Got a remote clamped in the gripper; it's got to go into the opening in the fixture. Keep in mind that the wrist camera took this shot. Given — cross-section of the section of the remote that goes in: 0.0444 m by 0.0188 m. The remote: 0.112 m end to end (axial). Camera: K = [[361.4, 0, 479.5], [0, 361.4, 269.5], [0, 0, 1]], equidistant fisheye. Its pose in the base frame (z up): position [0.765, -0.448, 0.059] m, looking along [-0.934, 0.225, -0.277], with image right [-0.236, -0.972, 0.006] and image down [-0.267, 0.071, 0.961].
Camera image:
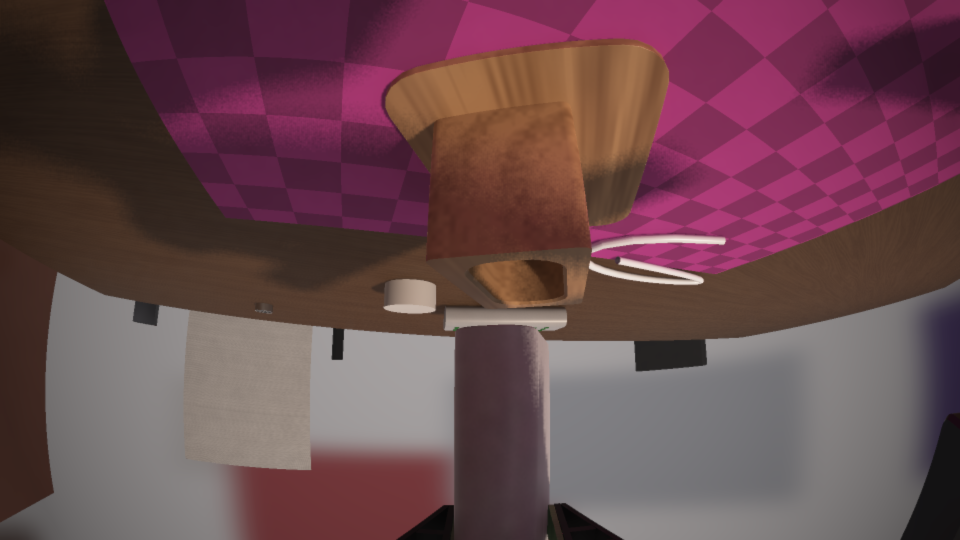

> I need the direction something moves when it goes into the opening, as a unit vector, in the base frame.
[0.00, 0.00, -1.00]
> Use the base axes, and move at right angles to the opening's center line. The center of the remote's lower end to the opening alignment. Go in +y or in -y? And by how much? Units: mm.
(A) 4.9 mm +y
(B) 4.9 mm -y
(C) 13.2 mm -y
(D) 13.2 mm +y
B
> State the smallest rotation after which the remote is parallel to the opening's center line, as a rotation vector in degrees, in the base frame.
[0, -3, 0]
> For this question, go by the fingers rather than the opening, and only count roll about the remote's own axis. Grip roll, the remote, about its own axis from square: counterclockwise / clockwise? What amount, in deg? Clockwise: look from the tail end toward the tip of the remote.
Counterclockwise, 14.3°
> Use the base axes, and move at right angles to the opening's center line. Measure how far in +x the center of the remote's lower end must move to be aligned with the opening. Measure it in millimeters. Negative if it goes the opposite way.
3.8
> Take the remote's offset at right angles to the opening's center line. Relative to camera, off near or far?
Far
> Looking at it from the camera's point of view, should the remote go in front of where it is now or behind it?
front
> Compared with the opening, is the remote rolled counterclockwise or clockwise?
Counterclockwise
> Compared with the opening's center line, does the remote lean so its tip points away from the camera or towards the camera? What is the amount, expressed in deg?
Away, 2.7°
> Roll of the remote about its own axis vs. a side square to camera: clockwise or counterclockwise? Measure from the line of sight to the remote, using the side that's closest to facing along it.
Counterclockwise
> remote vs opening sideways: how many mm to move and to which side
4.3 mm, right
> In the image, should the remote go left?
No
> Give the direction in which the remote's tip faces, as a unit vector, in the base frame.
[-0.05, 0.00, -1.00]
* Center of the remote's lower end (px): [508, 338]
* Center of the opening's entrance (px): [523, 287]
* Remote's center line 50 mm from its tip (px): [508, 520]
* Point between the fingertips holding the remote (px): [504, 518]
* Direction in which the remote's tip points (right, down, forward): [0.00, -0.95, 0.32]
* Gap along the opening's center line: 12.8 mm
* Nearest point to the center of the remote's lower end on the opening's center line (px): [525, 336]
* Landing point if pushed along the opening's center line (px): [507, 292]
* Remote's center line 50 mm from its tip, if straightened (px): [509, 517]
